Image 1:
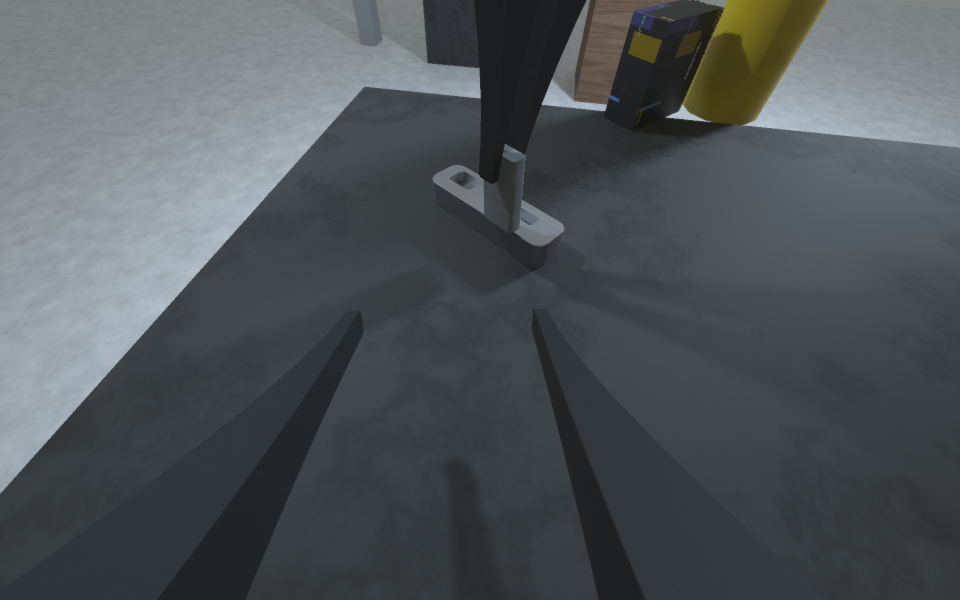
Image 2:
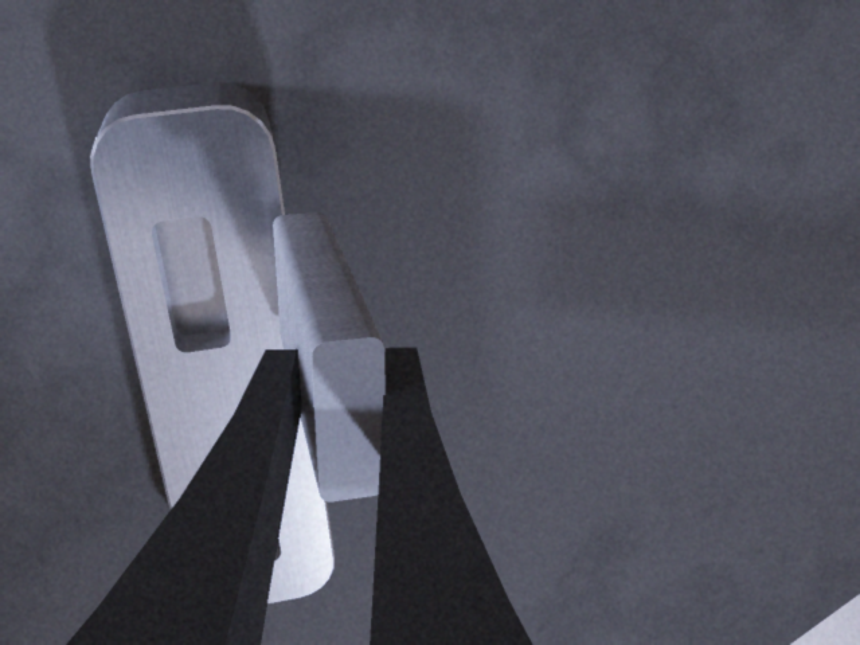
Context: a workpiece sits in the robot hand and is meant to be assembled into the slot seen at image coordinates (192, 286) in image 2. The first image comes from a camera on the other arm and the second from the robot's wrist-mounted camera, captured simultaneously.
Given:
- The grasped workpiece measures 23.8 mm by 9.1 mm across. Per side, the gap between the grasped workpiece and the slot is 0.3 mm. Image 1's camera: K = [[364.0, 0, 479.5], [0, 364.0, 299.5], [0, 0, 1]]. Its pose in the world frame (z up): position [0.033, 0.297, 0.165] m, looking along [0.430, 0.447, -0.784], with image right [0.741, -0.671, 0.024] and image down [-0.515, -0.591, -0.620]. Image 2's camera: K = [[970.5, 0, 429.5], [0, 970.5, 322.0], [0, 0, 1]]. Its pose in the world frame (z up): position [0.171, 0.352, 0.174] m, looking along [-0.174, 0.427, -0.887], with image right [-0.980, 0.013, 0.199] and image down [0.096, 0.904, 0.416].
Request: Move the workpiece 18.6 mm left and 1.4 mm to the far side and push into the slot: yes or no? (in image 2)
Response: No. Tilt the workpiece's rear end 3 degrees left, pivoting on its tip. Twist it 4 degrees counterclockwise, as seen from its rear end. Then make that move, and guide it straight in.
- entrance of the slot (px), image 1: [520, 213]
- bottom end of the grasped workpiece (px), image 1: [501, 221]
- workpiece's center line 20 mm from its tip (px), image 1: [502, 193]
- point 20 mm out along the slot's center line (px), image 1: [524, 186]
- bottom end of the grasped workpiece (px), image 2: [303, 280]
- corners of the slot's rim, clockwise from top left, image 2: [149, 223], [209, 215], [233, 345], [176, 354]
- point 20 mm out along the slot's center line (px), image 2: [190, 337]
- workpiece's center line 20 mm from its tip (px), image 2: [320, 331]
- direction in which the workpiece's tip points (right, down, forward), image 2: [-0.24, -0.43, 0.87]
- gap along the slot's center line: 4.2 mm
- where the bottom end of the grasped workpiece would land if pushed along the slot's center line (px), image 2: [301, 270]
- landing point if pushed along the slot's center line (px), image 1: [501, 226]
